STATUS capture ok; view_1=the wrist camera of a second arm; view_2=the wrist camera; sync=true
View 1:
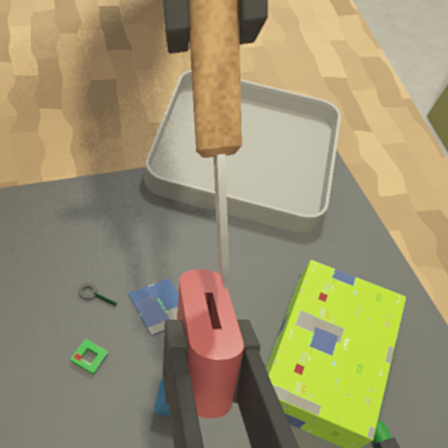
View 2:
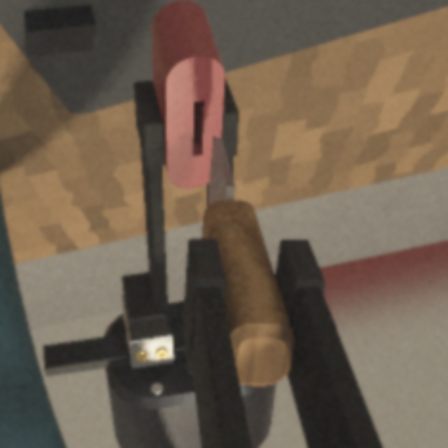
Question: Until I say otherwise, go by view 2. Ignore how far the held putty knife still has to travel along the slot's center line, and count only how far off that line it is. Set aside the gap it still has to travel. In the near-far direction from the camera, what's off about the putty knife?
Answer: It's too far from the camera.
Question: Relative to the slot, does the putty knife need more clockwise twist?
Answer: No.
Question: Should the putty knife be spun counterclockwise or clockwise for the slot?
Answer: Counterclockwise
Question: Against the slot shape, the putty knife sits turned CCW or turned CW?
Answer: CW
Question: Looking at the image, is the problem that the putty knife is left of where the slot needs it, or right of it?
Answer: It's right of it.
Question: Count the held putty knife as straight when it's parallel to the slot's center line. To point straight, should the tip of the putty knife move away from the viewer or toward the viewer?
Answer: toward
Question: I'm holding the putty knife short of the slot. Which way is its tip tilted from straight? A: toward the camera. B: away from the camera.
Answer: B
